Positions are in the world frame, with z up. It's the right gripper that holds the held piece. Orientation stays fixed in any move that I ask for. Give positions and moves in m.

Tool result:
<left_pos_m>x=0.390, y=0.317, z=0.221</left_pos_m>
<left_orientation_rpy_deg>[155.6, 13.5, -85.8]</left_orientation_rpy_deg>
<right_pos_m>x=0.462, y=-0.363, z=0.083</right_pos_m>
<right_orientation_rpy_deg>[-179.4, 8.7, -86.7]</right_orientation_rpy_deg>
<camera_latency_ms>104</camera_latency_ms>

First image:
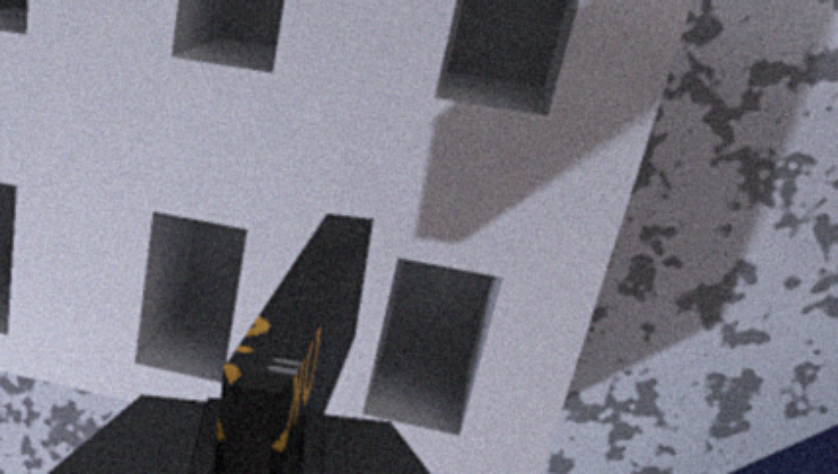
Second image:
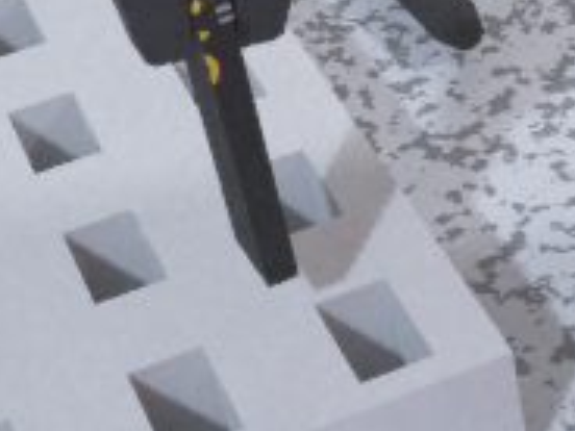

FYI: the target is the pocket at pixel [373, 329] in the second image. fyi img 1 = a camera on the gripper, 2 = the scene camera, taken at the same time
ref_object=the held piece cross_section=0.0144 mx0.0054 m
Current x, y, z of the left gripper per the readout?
x=0.390, y=0.317, z=0.221

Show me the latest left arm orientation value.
[155.6, 13.5, -85.8]

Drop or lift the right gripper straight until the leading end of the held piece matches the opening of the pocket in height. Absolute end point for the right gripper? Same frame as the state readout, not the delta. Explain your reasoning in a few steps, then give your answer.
Now at x=0.462, y=-0.363, z=0.083
Move by x=0.000, y=0.000, z=-0.012
x: 0.462 + 0.000 = 0.462
y: -0.363 + 0.000 = -0.363
z: 0.083 - 0.012 = 0.071
Final answer: x=0.462, y=-0.363, z=0.071
